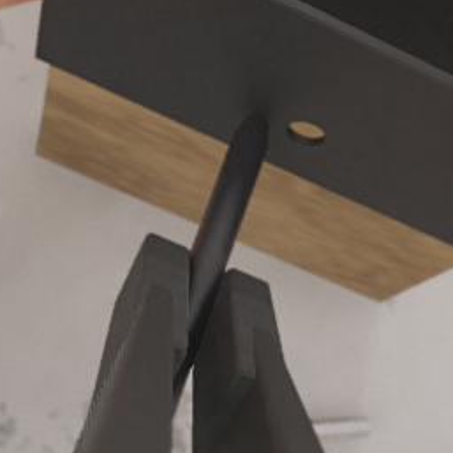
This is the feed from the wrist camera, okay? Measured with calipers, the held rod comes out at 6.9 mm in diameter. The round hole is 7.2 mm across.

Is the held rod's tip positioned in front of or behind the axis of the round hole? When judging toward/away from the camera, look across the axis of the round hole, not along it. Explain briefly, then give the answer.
Tip at (257, 122), round hole at (305, 134)
Gap along the axis ≈ 0.2 mm
Pushed straight in, it lands at (257, 121)
Its miss has a component of 3.1 px away from the viewer
Scale that way ≈ 3.05 px/mm
Offset = 3.1 / 3.05 = 1.0 mm
Answer: Behind
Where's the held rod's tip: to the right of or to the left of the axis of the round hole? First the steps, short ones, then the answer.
Tip at (257, 122), round hole at (305, 134)
Gap along the axis ≈ 0.2 mm
Pushed straight in, it lands at (257, 121)
Its miss has a component of 49.6 px to the left
Scale that way ≈ 5.53 px/mm
Offset = 49.6 / 5.53 = 9.0 mm
Answer: Left
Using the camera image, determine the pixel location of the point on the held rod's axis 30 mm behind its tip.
(204, 269)
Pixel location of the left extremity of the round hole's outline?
(286, 128)
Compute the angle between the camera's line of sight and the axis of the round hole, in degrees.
57°
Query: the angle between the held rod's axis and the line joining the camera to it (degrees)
59°
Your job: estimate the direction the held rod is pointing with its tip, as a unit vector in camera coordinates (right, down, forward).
[0.32, -0.89, 0.32]
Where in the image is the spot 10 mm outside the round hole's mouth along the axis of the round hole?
(290, 181)
